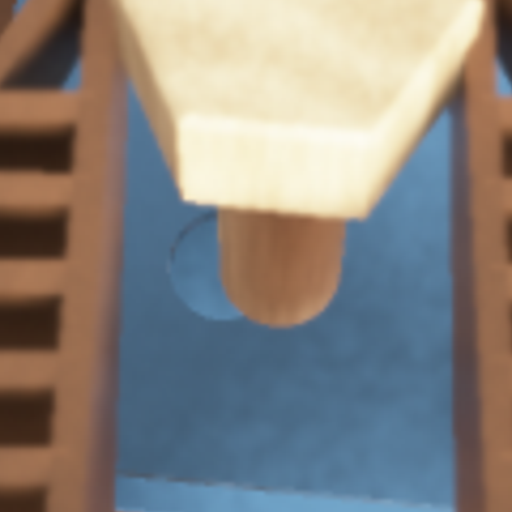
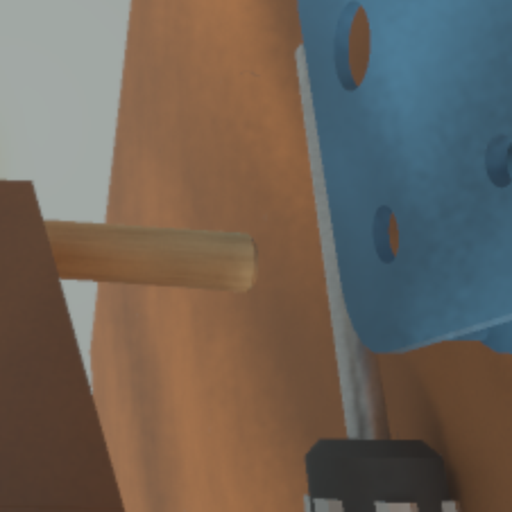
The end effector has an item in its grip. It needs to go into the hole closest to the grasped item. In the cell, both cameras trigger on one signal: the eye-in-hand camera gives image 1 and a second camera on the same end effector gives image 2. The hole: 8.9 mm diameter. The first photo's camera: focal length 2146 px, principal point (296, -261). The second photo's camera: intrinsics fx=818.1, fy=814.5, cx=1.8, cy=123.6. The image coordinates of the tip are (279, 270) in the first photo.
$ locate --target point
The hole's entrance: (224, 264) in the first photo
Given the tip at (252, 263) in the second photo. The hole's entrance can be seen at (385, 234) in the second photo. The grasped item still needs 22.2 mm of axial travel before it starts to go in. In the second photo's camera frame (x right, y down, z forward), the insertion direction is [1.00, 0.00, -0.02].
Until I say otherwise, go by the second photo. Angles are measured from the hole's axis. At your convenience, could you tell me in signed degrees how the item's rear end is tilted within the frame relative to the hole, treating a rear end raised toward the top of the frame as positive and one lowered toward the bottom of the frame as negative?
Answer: +4°
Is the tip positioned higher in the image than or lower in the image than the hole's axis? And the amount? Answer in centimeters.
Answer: 0.4 cm lower
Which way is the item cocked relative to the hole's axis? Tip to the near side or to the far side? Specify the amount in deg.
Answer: 0°
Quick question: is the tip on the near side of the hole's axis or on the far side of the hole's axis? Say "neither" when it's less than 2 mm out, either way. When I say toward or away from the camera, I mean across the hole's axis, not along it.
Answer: near side
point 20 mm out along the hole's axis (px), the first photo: (217, 193)
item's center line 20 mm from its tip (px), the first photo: (284, 167)
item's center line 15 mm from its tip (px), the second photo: (148, 255)
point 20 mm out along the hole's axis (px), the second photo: (253, 234)
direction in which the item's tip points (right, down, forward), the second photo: [1.00, 0.06, -0.04]
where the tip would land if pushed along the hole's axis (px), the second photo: (406, 263)
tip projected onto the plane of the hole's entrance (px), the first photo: (279, 341)
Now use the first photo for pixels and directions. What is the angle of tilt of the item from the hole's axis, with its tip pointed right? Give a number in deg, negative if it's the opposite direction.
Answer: -1
